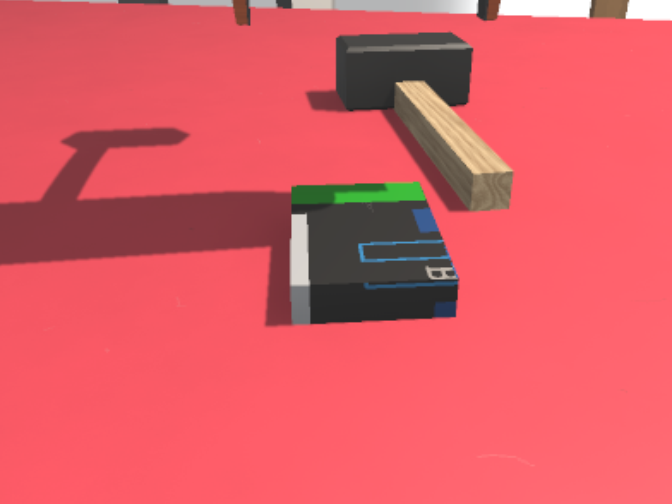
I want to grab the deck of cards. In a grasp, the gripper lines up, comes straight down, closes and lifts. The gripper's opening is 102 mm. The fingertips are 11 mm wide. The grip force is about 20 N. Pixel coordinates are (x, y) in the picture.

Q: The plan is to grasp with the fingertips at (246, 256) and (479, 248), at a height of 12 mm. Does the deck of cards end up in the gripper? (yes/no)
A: yes
